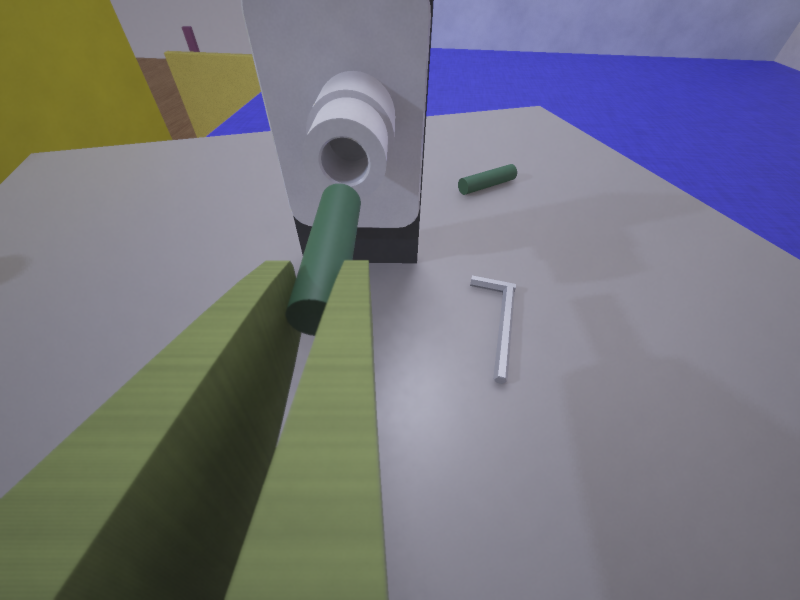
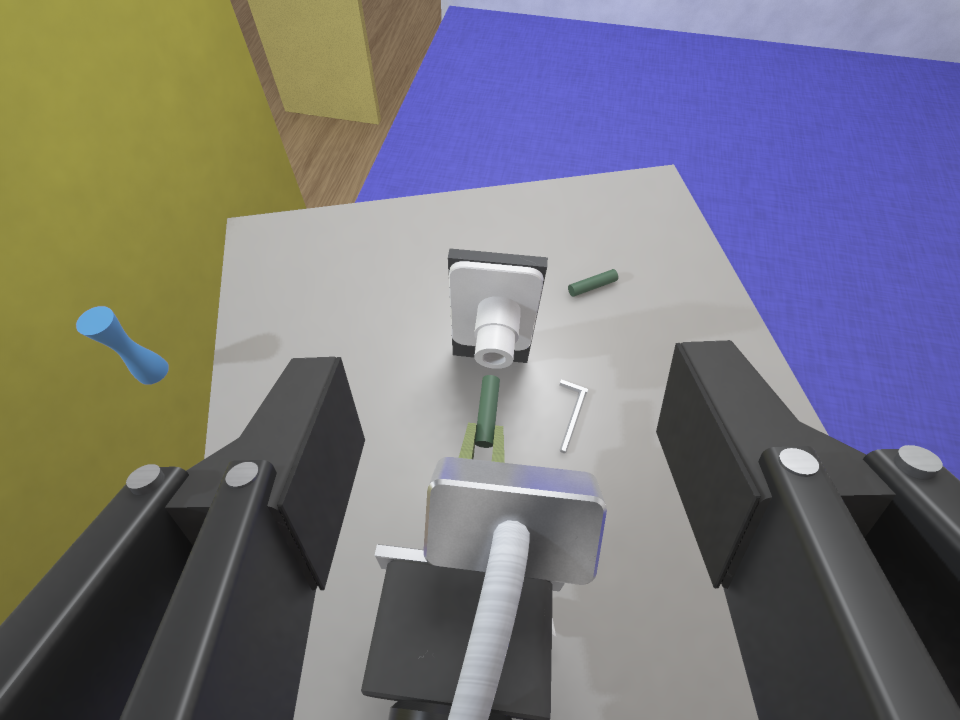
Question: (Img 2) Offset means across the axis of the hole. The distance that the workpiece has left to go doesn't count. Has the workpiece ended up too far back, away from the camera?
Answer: Yes
